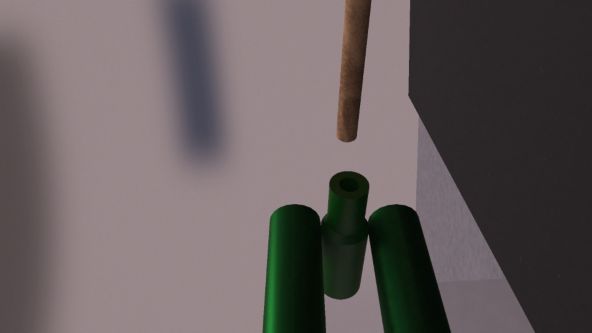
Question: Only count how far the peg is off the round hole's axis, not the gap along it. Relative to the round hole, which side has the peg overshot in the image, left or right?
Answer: Left
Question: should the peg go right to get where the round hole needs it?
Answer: yes
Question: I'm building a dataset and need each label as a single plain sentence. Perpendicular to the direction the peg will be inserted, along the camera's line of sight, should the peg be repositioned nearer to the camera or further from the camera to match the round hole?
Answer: It should be repositioned further from the camera.
